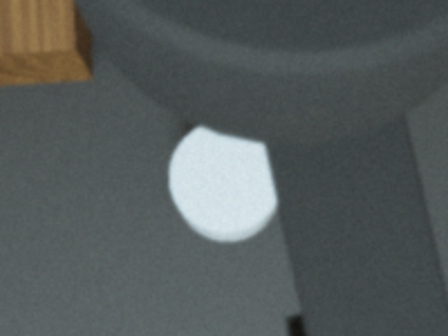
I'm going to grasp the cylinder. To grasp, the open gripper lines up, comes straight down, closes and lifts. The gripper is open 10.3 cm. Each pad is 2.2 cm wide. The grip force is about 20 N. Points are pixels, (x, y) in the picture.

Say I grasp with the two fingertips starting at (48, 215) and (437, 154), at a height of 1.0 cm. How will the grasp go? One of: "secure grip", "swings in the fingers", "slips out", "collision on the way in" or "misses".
secure grip
